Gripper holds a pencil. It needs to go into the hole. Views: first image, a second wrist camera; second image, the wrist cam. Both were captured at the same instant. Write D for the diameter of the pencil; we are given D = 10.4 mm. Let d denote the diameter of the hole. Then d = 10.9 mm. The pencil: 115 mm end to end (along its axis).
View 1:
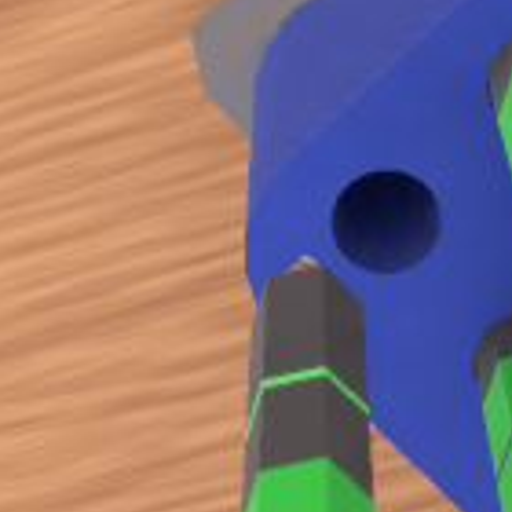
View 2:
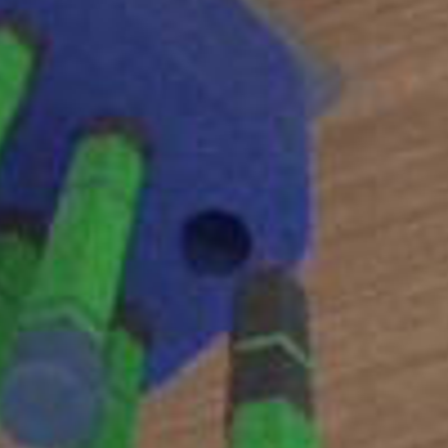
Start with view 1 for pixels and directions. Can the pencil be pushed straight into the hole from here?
No. Swing the pencil's rear end 2 degrees toward the viewer, pivoting on its leading end. Move the pencil 7.9 mm to the right and 0.6 mm toward the viewer. Then push it straight in.
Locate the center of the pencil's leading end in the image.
[307, 261]
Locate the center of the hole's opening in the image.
[386, 222]
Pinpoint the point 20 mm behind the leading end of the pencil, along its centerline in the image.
[307, 349]
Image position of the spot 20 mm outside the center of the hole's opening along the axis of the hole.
[394, 295]
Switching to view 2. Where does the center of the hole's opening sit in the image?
[214, 243]
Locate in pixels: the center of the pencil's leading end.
[268, 261]
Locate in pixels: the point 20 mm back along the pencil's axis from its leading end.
[268, 322]
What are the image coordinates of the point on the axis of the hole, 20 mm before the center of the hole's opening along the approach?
[209, 306]
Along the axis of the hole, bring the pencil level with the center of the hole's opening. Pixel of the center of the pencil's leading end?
[269, 237]
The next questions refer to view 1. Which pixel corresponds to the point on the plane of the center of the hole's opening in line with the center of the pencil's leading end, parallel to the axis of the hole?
[306, 232]
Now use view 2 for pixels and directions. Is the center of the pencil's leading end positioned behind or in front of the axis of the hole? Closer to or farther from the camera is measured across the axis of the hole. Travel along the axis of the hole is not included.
In front
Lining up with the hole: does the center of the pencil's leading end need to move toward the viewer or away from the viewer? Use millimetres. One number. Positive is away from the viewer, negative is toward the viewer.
1.4
